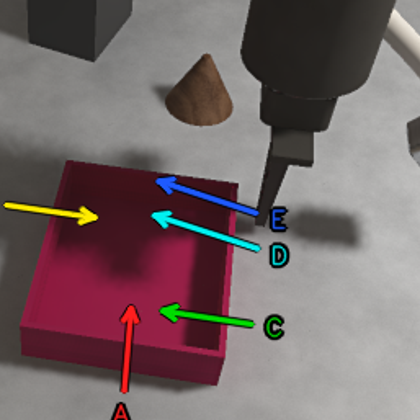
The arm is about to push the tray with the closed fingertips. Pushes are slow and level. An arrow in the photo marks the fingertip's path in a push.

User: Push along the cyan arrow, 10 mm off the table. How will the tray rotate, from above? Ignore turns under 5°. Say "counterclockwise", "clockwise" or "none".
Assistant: counterclockwise
